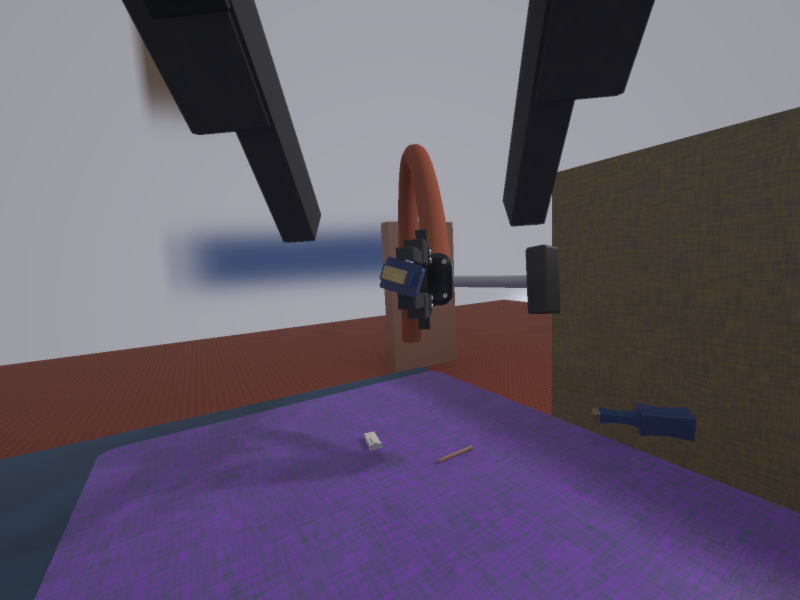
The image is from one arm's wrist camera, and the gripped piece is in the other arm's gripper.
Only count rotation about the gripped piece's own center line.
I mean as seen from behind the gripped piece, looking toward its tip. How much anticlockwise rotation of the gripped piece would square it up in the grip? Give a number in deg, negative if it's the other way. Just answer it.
-19

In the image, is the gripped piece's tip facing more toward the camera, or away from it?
Toward
